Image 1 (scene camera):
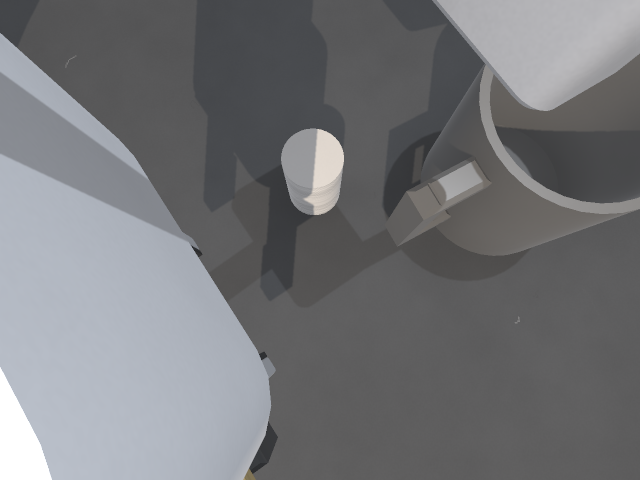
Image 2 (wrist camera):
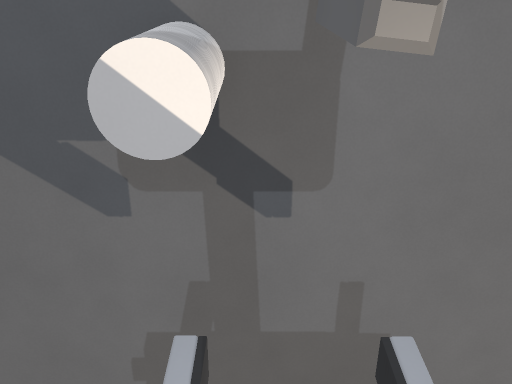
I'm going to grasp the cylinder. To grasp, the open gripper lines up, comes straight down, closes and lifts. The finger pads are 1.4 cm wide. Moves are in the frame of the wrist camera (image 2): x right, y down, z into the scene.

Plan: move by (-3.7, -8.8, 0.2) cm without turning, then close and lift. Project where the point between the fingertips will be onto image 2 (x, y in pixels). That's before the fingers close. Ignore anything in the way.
(156, 27)

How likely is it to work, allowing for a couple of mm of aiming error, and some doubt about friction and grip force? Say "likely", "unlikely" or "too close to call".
too close to call

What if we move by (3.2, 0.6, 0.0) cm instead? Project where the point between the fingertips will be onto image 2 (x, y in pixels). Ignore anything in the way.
(412, 379)

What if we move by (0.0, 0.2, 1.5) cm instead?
(288, 345)
